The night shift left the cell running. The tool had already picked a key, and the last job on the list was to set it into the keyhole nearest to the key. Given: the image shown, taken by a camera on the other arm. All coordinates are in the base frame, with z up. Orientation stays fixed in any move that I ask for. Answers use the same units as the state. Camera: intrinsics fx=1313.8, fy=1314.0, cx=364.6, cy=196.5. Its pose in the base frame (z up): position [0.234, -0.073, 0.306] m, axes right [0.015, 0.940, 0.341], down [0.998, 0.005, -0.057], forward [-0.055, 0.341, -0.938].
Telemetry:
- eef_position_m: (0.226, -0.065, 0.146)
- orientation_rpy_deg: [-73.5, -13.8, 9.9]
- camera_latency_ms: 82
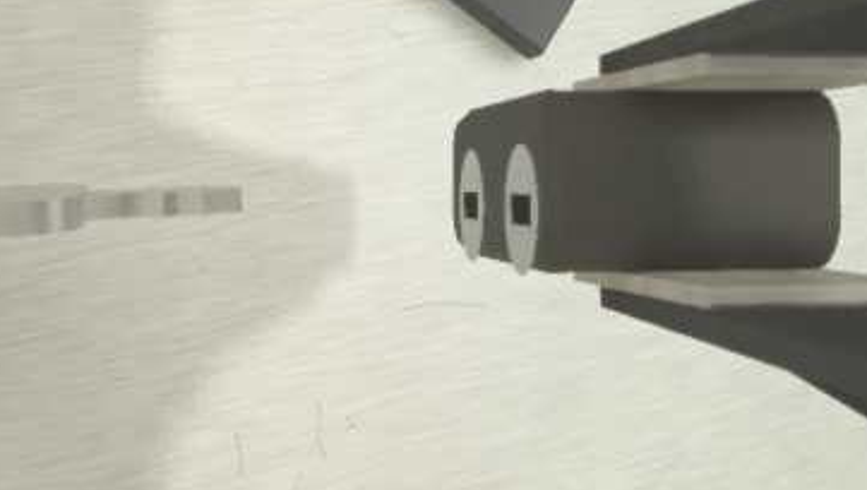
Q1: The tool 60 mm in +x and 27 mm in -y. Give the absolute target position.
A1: (0.286, -0.092, 0.146)
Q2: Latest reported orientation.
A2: [-73.5, -13.8, 9.9]
